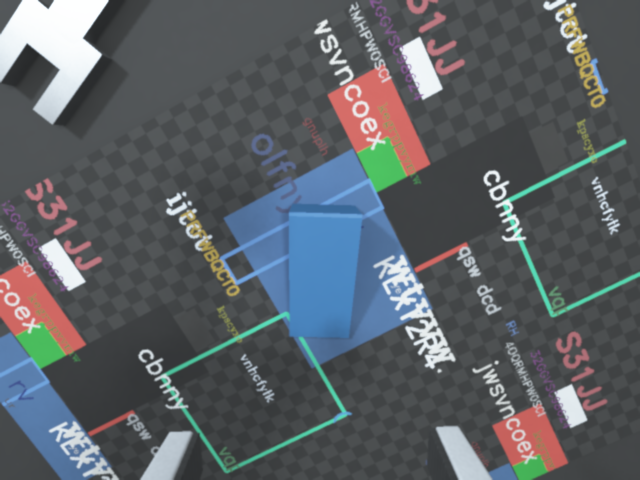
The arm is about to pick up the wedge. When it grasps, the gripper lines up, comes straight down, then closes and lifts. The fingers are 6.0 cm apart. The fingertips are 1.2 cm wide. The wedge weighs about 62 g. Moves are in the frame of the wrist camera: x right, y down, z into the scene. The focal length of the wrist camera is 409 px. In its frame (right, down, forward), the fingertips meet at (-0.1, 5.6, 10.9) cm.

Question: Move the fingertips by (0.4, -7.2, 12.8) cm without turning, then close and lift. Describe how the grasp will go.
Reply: It's held firmly, and lifts cleanly.

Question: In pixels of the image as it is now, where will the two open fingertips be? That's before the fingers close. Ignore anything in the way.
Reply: (271, 211) and (375, 210)

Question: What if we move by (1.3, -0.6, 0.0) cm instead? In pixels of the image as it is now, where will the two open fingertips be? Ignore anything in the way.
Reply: (250, 430) and (475, 425)

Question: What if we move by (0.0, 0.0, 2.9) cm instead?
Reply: (226, 406) and (404, 403)

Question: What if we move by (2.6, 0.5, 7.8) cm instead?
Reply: (309, 372) and (440, 370)

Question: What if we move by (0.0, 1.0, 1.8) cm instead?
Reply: (218, 451) and (412, 447)

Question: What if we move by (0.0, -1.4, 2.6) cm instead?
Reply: (224, 368) and (406, 365)

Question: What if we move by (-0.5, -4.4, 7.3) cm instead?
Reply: (237, 267) and (372, 265)
